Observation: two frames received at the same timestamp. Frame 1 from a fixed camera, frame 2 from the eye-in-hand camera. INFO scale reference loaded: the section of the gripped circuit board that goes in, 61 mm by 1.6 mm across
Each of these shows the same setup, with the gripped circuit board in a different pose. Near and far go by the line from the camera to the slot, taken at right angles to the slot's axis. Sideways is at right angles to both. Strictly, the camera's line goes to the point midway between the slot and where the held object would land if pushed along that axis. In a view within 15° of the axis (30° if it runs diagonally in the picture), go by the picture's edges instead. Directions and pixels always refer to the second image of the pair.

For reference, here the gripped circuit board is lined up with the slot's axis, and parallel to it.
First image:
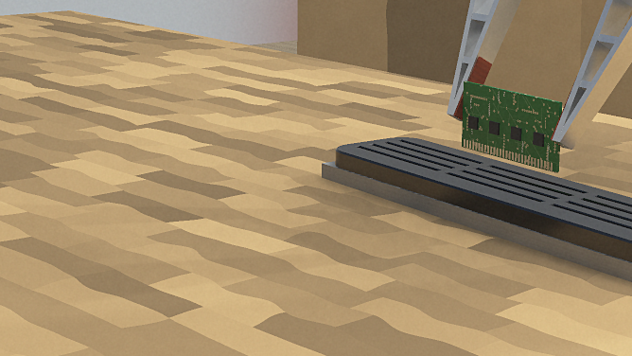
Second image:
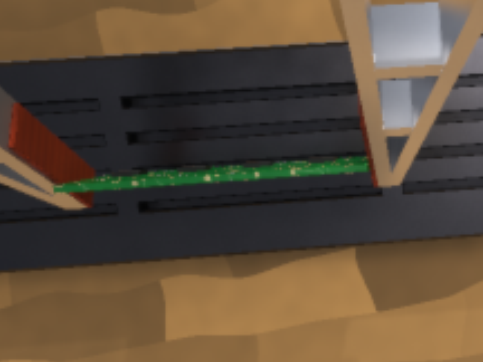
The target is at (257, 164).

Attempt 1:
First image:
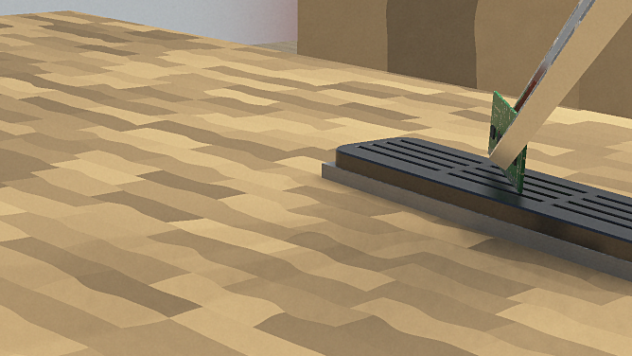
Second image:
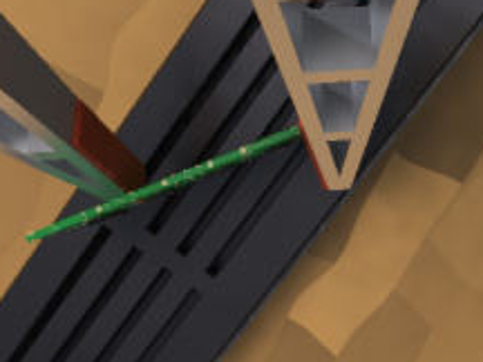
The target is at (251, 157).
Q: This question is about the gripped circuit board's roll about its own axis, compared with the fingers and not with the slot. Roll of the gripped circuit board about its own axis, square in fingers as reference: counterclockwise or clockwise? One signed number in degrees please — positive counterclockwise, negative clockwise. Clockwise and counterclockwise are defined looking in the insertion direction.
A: 18
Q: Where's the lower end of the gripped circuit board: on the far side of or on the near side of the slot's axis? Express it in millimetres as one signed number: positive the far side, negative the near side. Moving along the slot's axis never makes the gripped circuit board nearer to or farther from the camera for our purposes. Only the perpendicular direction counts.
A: 9.3
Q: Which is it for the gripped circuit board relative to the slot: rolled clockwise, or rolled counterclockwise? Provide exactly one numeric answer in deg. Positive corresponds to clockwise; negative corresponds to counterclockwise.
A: 29
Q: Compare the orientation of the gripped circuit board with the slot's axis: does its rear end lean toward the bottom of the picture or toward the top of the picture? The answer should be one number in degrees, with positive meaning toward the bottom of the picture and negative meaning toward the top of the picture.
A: -2
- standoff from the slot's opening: 2.7 mm

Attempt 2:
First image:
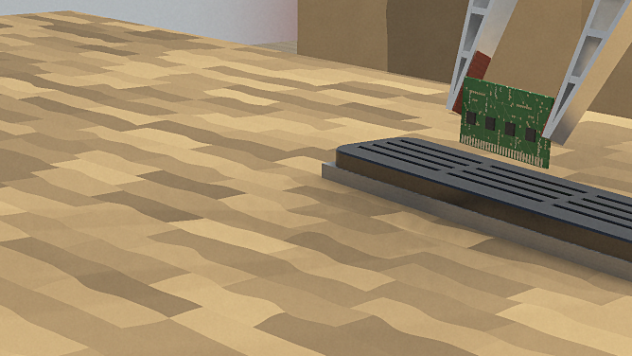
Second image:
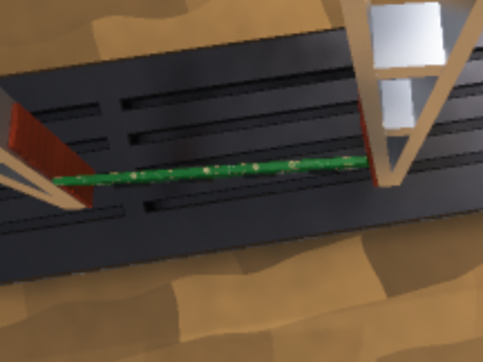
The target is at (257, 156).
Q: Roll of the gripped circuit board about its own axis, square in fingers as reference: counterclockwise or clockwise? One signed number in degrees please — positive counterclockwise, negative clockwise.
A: 0
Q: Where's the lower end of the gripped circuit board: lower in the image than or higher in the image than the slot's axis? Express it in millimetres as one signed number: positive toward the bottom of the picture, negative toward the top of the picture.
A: 3.7
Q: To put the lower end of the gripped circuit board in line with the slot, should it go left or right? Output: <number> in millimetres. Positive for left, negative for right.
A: 0.5
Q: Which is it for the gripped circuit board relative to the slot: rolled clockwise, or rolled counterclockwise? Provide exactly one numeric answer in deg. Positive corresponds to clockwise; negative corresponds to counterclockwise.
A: 4
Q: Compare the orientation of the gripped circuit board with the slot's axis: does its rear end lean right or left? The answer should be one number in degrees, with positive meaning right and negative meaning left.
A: 0
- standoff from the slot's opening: 13.4 mm

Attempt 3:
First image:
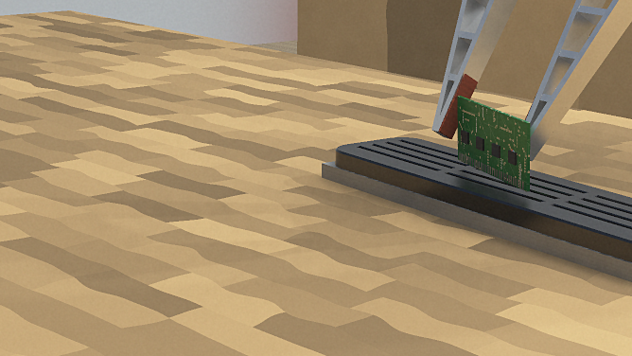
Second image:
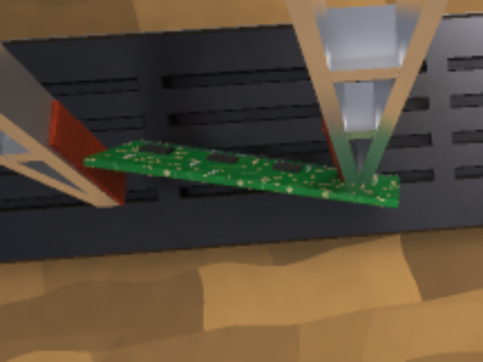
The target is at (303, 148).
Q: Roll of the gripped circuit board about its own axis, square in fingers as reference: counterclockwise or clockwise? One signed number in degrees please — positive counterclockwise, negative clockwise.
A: -12
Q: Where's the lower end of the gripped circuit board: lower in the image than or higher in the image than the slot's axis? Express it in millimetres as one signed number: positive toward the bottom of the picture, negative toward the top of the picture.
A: 2.9
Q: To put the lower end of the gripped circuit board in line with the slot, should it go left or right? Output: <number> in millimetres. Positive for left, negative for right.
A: -7.3
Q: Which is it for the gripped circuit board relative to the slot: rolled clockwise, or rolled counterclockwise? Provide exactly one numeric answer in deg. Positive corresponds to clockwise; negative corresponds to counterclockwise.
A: 12
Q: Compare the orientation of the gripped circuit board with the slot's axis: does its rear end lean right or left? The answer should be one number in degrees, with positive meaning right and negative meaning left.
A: 0
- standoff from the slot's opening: 2.8 mm

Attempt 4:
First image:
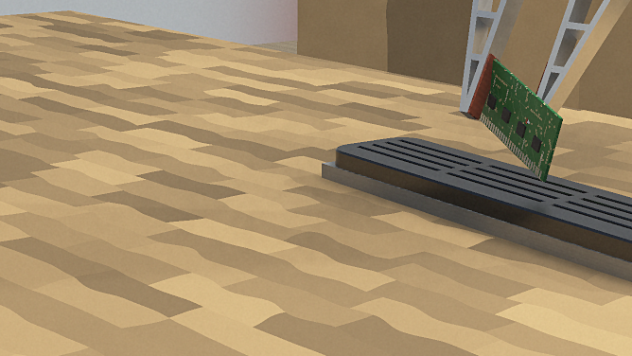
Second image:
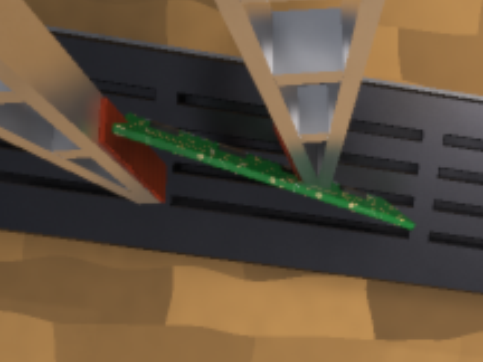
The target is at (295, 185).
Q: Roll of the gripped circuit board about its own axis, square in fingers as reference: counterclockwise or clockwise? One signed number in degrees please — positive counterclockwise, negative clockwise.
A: -26
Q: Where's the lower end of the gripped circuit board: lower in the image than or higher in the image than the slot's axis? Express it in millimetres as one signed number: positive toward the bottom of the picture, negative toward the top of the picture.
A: -7.6
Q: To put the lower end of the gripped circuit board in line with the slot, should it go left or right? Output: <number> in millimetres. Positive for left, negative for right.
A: -4.7
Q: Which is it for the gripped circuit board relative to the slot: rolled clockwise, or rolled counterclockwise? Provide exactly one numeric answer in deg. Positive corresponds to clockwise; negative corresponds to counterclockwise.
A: 13
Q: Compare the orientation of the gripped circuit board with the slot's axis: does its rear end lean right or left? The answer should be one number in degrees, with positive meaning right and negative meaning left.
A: 16
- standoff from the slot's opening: 13.7 mm

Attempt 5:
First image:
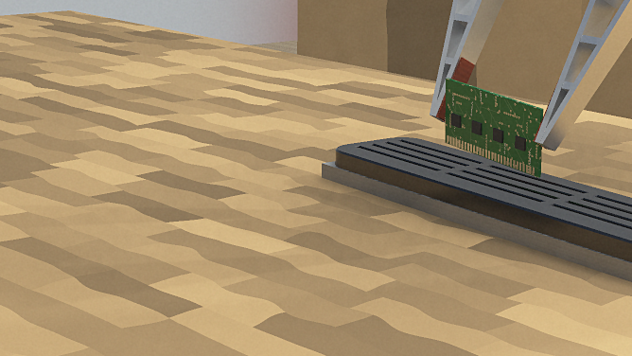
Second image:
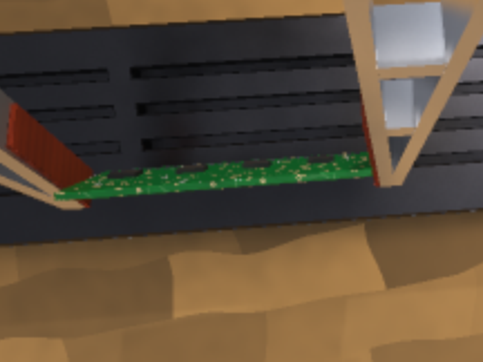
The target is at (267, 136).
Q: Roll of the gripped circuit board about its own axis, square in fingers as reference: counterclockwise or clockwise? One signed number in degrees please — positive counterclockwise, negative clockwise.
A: 0
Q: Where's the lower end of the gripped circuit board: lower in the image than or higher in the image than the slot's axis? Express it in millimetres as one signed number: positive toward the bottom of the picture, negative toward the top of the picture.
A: 6.3
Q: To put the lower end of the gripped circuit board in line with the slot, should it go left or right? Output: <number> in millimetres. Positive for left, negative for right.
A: -4.2
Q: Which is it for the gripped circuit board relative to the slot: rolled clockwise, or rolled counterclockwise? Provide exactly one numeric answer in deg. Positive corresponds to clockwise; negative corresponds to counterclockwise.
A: 0
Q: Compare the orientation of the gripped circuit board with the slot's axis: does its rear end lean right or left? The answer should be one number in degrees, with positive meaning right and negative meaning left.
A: 4
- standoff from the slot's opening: 10.9 mm
